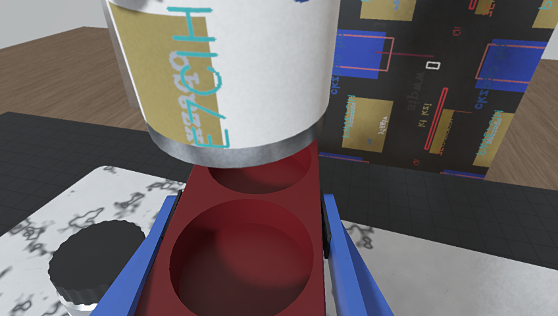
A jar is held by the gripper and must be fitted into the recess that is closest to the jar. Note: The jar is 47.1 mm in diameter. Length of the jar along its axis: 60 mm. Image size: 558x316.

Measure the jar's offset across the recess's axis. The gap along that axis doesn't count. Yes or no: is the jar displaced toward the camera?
No
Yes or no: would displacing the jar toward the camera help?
Yes
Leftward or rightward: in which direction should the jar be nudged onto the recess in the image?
Leftward
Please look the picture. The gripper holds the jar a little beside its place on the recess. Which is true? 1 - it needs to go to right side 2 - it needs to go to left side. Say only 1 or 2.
2
